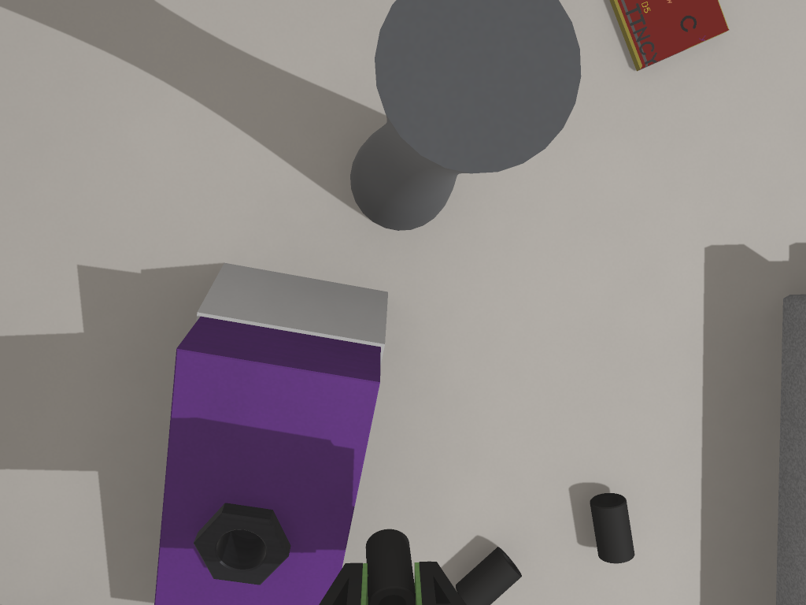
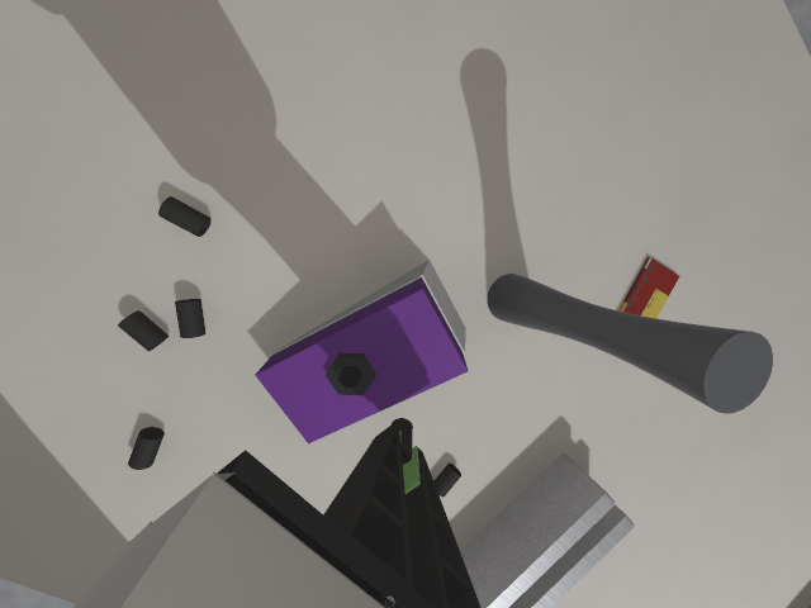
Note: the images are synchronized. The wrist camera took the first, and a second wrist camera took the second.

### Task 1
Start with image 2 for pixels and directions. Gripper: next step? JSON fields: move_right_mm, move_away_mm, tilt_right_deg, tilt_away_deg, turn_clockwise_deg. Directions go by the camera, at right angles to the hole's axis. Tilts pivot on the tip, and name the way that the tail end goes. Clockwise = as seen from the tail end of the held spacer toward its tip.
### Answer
{"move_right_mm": -28.1, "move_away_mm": -21.6, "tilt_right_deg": 0, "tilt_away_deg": -5, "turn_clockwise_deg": 0}
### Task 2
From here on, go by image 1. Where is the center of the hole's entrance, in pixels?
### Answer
(241, 550)
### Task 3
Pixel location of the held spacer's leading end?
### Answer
(387, 545)
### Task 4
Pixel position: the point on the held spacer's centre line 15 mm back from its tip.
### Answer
(391, 596)
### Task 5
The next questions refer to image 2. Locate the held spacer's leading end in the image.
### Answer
(401, 426)
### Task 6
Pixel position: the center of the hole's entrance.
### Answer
(350, 377)
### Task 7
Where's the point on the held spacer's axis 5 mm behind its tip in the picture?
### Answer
(401, 434)
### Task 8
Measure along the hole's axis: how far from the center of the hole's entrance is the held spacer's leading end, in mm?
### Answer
0.6 mm
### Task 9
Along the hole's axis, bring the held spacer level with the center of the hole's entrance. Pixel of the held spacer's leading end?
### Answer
(401, 425)
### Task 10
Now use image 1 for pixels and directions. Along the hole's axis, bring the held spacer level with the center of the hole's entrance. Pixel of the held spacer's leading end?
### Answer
(387, 544)
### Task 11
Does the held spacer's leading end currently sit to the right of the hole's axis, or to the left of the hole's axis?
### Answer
right
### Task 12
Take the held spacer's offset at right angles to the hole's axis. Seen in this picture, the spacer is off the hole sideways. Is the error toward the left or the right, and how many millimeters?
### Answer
Toward the right, 34.7 mm
